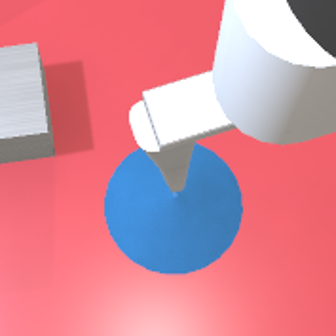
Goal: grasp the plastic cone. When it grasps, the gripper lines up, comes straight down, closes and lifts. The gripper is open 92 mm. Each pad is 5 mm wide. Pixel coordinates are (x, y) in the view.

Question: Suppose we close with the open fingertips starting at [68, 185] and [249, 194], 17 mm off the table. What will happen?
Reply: It slips out of the fingers as they lift.
